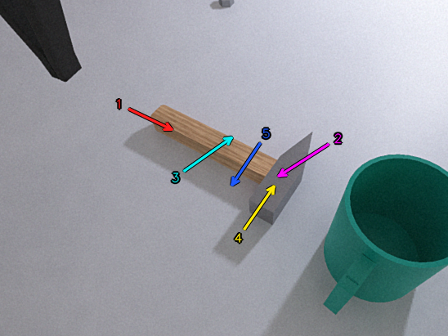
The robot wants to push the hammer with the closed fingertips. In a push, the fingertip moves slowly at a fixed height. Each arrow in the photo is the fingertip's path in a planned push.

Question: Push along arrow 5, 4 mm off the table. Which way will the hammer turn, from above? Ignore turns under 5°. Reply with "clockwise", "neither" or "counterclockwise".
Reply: counterclockwise
